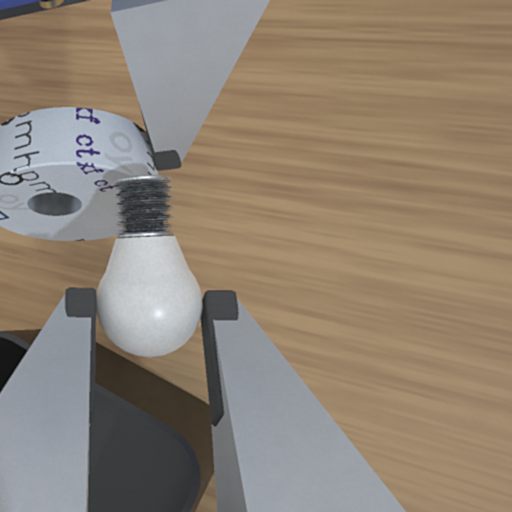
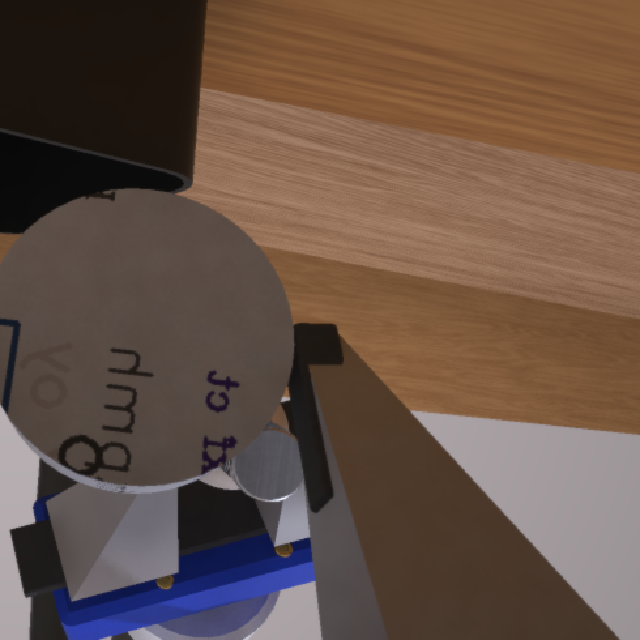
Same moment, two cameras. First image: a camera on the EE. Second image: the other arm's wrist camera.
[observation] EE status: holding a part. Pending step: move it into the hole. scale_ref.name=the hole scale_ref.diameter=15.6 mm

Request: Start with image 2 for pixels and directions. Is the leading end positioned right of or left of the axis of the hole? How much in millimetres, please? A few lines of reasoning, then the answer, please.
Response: Leading end at (270, 465), hole at (112, 370)
Gap along the axis ≈ 4.6 mm
Pushed straight in, it lands at (276, 462)
Its miss has a component of 156.6 px right
Scale that way ≈ 5.64 px/mm
Offset = 156.6 / 5.64 = 27.8 mm
So: right, 27.8 mm
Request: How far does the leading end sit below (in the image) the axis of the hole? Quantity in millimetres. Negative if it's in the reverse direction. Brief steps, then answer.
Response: Leading end at (270, 465), hole at (112, 370)
Gap along the axis ≈ 4.6 mm
Pushed straight in, it lands at (276, 462)
Its miss has a component of 94.2 px down in the image
Scale that way ≈ 5.56 px/mm
Offset = 94.2 / 5.56 = 16.9 mm
So: 16.9
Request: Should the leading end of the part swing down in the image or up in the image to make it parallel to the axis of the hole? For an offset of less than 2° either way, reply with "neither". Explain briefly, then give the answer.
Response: Leading end at (270, 465)
10 mm back along its center line: (254, 452)
If it were straight, that would be at (258, 470)
The difference has a component of 18.5 px up in the image
At about 5.3 px/mm, that's 18.5 / 5.3 = 3.5 mm
Its rear end leans asin(3.5 / 10) = 20° that way, so its leading end points down in the image
So: up
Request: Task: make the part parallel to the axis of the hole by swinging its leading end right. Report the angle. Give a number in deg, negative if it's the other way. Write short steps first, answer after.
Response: Leading end at (270, 465)
10 mm back along its center line: (254, 452)
If it were straight, that would be at (258, 470)
The difference has a component of 2.7 px left
At about 5.28 px/mm, that's 2.7 / 5.28 = 0.5 mm
Its rear end leans asin(0.5 / 10) = 3° that way, so its leading end points right
So: -3
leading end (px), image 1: (142, 178)
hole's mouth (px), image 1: (54, 204)
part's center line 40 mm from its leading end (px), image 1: (150, 346)
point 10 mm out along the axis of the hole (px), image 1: (54, 237)
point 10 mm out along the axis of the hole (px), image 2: (110, 382)
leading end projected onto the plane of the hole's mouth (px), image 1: (142, 161)
